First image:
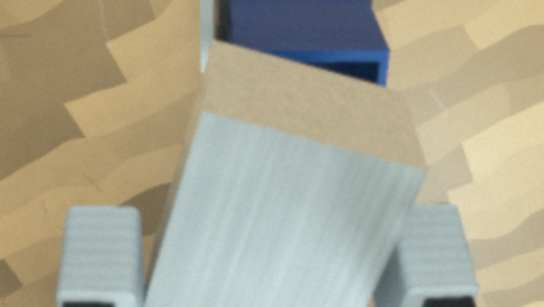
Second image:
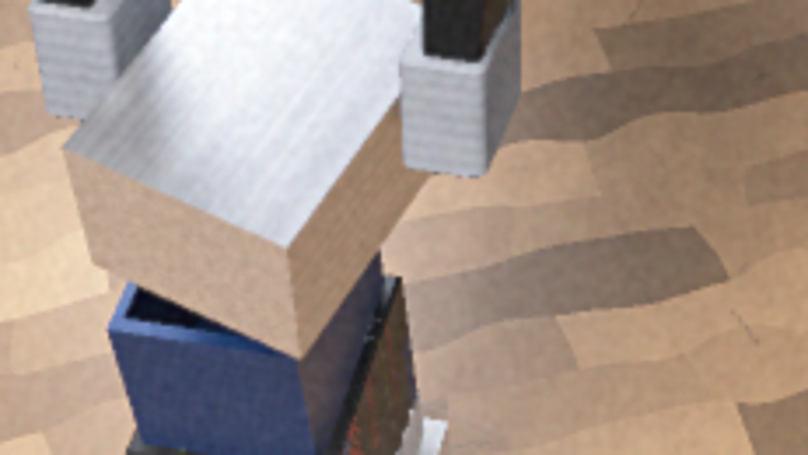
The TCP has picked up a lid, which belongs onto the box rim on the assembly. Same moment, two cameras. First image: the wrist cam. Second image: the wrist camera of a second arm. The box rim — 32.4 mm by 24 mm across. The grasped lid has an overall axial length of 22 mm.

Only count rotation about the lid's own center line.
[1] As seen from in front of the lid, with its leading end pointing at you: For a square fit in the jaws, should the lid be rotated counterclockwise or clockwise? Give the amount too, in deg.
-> 15 deg clockwise
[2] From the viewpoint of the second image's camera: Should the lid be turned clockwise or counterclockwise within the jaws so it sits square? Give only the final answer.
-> Counterclockwise
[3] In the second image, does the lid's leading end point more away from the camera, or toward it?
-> Away
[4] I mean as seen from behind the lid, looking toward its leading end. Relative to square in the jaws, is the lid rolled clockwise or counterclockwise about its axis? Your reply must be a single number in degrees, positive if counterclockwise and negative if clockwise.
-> -15
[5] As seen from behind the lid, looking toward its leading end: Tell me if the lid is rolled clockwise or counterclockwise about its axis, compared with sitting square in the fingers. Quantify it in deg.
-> 15 deg clockwise
